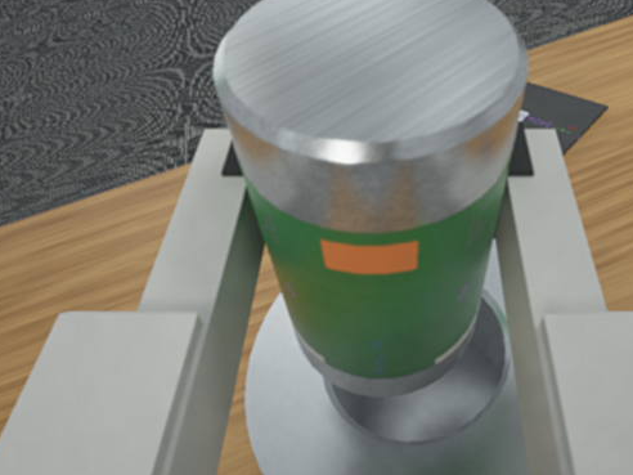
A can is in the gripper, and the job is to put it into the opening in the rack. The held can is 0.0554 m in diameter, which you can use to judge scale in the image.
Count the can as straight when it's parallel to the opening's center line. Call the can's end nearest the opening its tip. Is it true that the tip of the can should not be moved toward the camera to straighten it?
No

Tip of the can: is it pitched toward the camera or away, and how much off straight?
Away, 9°

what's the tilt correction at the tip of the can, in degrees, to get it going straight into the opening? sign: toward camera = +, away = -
+9°

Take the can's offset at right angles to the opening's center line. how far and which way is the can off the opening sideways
5.2 mm left

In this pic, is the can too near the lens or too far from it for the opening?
Too far

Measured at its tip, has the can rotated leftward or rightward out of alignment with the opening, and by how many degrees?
Leftward, 8°

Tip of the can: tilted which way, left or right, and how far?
8° to the left

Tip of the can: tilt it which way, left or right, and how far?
8° to the right
